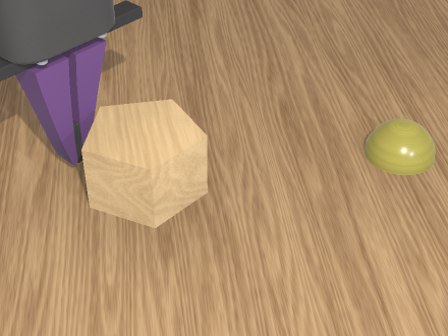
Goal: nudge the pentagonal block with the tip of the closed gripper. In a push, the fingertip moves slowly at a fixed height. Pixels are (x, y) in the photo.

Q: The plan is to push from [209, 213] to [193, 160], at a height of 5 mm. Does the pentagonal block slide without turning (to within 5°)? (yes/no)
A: no
